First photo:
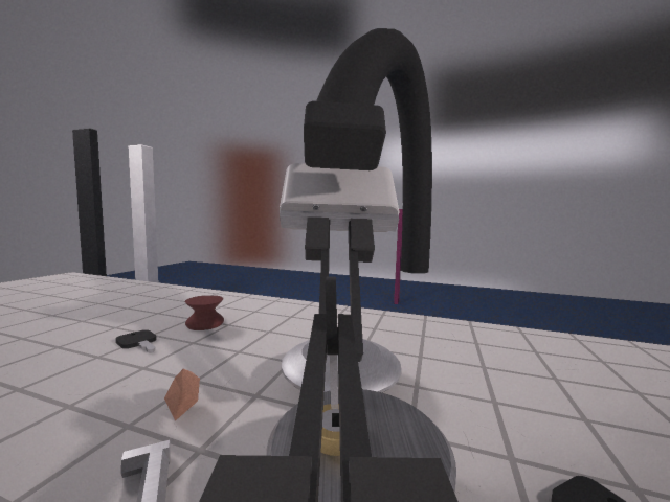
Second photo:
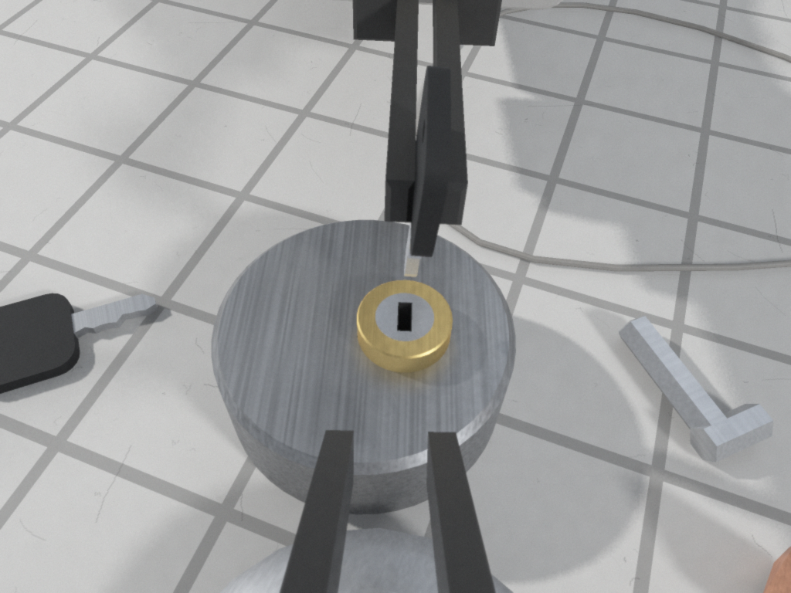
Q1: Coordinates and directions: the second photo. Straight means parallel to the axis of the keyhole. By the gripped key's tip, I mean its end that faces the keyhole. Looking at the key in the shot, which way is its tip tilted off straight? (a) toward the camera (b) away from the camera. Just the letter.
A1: b
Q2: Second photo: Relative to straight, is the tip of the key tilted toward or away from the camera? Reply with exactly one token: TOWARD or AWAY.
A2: AWAY
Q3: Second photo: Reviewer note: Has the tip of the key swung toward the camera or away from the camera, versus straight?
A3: The tip has swung 7° away from the camera.
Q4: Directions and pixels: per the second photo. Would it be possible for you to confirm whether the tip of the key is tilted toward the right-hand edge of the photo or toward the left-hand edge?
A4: It is tilted toward the left-hand edge.
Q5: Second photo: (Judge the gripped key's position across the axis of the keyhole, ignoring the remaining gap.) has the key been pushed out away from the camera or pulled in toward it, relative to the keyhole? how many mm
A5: pushed out away from the camera, 5.8 mm
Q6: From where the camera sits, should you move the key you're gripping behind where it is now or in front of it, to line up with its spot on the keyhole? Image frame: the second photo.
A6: In front
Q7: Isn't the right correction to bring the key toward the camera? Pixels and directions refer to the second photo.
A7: Yes
